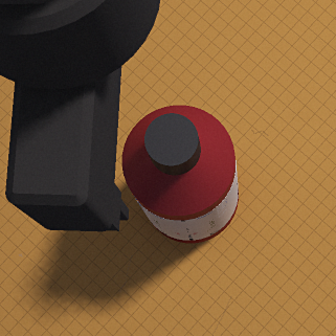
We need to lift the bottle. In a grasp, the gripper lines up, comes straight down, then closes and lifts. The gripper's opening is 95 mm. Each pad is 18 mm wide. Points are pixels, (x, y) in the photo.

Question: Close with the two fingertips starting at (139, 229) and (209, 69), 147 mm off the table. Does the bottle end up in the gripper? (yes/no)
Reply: yes
